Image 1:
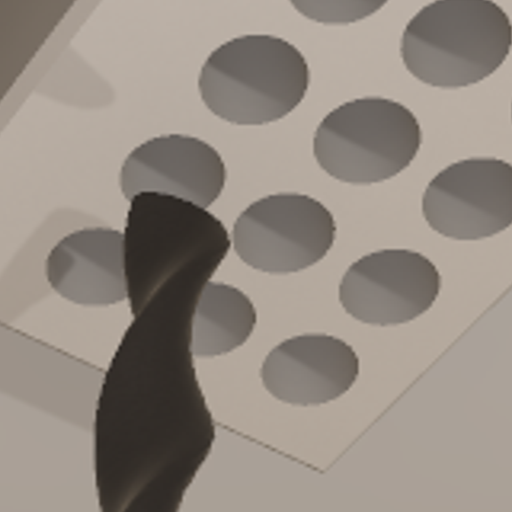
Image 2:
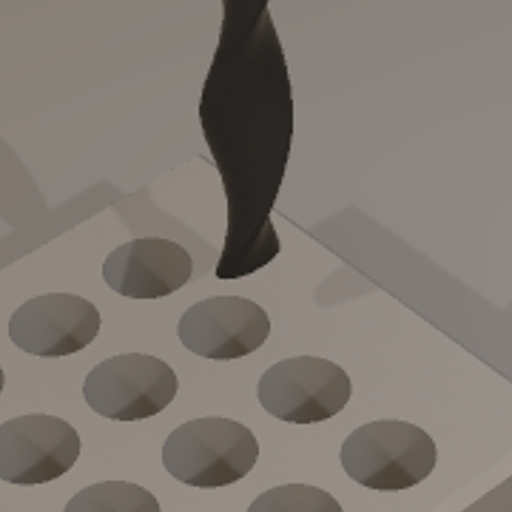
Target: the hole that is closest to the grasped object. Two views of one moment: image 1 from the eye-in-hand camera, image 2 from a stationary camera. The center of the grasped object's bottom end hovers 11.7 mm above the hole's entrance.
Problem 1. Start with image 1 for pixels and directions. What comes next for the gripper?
Tilt the grasped object's tail end 8° right, pivoting on its leading end. Shift the grasped object 3.8 mm away from the camera. Then guide it straight in.
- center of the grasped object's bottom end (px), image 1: (179, 218)
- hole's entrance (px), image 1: (172, 177)
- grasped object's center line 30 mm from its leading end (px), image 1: (154, 430)
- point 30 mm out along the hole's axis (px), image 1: (195, 373)
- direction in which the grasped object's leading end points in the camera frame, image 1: [0.13, -0.56, 0.82]
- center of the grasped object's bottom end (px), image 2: (248, 258)
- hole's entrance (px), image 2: (223, 327)
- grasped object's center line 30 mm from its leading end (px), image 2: (244, 25)
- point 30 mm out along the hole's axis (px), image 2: (204, 130)
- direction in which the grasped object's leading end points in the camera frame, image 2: [-0.05, 0.72, 0.70]
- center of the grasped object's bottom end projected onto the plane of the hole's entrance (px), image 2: (254, 331)
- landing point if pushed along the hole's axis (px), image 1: (171, 149)
